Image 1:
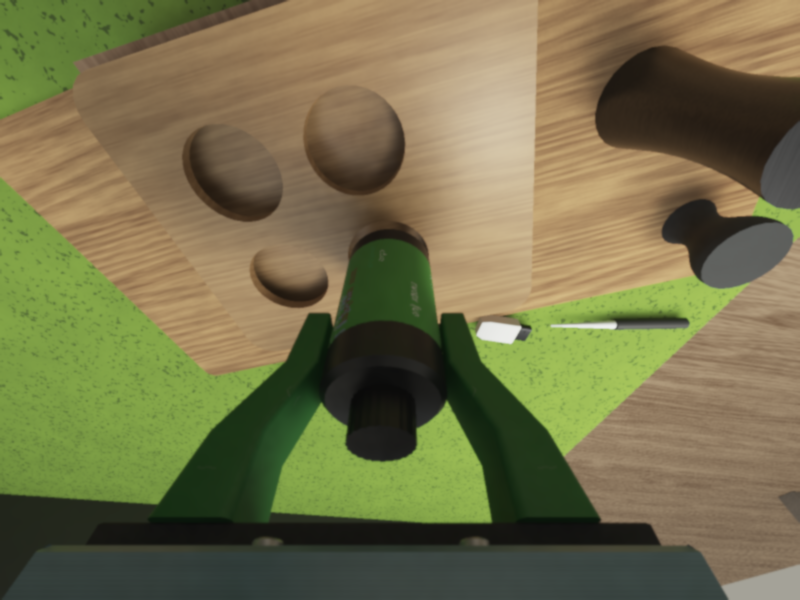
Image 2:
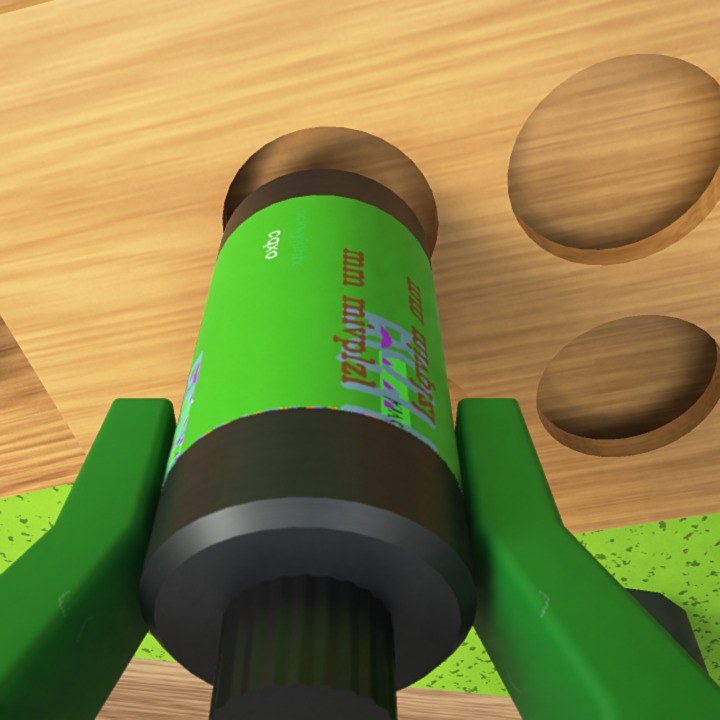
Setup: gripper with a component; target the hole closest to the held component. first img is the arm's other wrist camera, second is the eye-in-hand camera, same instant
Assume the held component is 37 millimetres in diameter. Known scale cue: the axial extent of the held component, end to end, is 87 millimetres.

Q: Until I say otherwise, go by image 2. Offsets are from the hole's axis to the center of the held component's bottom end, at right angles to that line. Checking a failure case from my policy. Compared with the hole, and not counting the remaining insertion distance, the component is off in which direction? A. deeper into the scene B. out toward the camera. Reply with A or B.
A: A
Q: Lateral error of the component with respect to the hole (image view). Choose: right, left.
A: Left
